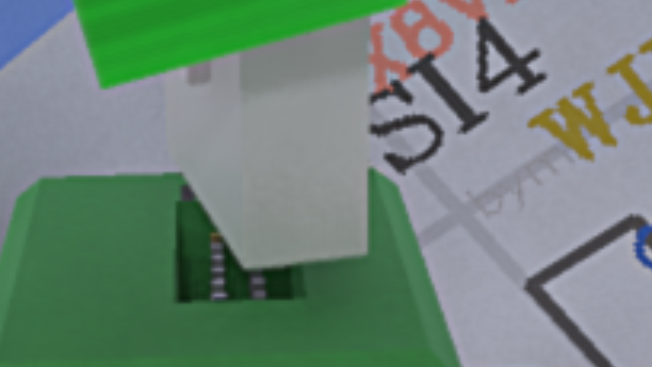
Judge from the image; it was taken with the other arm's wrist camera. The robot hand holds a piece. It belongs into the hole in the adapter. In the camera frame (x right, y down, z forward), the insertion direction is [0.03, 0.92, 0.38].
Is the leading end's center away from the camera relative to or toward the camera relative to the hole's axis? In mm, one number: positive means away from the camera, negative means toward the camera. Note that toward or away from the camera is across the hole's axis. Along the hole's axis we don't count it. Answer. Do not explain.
-1

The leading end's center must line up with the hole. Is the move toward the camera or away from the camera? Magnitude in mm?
away, 1 mm

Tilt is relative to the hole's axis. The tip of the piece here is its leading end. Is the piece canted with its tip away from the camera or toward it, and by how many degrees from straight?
Tip away from the camera, 5°

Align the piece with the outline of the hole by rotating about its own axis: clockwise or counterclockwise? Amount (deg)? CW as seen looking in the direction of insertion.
clockwise, 13 deg

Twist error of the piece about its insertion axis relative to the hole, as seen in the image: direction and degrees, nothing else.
counterclockwise 13°

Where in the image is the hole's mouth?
[236, 246]

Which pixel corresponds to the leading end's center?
[260, 202]

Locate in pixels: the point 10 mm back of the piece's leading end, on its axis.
[258, 49]

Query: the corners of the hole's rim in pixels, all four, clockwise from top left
[175, 201], [290, 198], [307, 298], [173, 302]

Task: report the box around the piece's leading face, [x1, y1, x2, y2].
[167, 142, 367, 272]

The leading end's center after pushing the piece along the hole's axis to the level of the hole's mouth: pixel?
[261, 251]
